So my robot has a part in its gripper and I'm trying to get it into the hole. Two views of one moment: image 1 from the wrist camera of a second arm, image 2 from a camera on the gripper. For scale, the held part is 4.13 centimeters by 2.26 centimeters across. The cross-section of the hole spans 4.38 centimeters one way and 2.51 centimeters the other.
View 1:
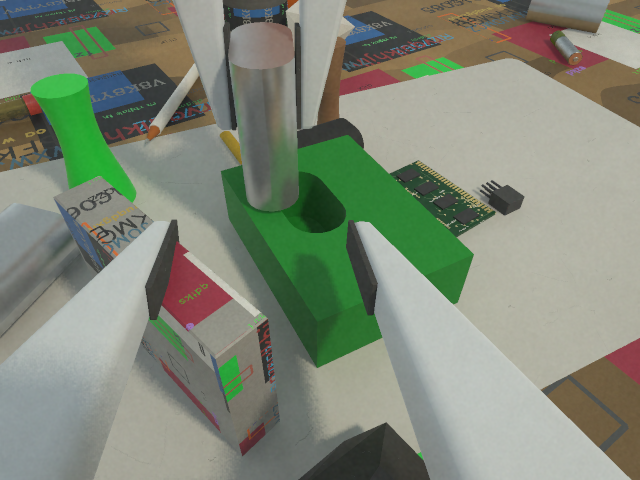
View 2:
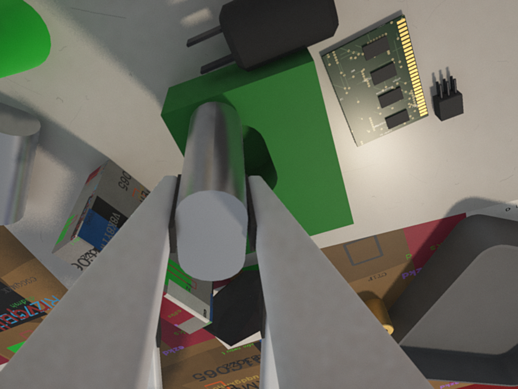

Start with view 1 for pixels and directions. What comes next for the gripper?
Turn the part 23° counterclockwise, as seen from its rear end. Shift the part 14 mm right and 12 mm toward the camera. Then push it straight in.
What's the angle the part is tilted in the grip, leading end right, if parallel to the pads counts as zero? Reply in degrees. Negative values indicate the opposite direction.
2
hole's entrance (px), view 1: (306, 200)
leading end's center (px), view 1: (272, 181)
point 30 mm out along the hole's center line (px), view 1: (305, 140)
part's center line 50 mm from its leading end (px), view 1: (263, 72)
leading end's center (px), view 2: (215, 144)
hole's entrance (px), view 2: (245, 164)
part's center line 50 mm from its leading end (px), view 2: (212, 218)
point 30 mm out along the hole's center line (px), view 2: (248, 204)
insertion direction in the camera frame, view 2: [-0.07, -0.62, 0.78]
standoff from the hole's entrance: 2 mm
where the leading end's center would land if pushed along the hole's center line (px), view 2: (216, 142)
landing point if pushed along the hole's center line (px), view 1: (272, 184)
